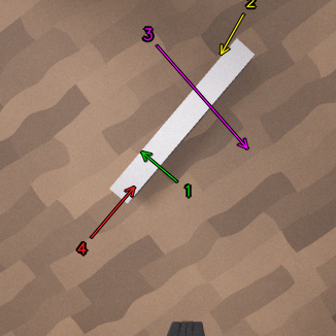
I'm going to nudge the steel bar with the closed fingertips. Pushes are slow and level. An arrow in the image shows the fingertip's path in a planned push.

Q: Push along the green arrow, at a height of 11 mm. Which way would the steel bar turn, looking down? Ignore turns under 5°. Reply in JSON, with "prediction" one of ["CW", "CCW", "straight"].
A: {"prediction": "CW"}
